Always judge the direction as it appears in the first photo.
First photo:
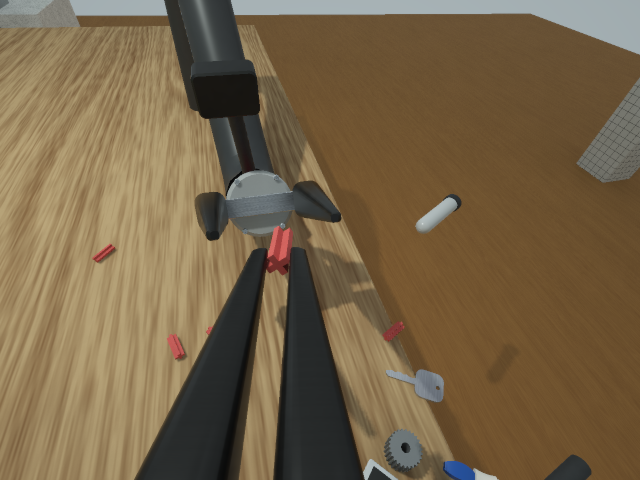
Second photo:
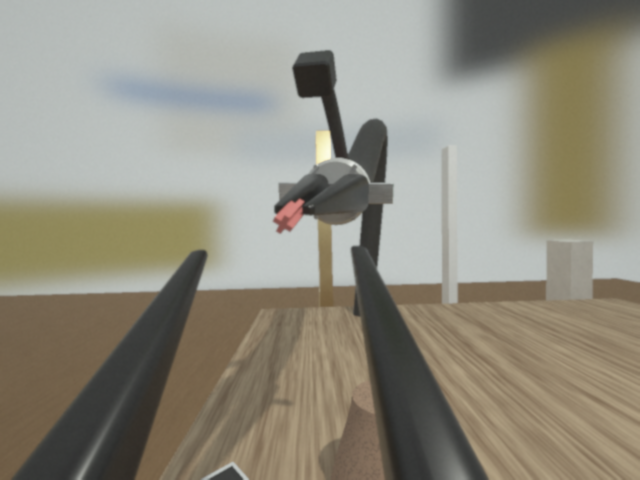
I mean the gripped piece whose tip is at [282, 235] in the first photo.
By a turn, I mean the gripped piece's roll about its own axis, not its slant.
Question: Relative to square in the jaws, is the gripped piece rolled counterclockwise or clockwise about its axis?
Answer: counterclockwise

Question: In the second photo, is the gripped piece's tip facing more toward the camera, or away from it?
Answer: toward

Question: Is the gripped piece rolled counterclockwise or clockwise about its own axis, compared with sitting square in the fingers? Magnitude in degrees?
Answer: counterclockwise, 31°

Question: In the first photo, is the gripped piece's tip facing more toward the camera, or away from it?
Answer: away
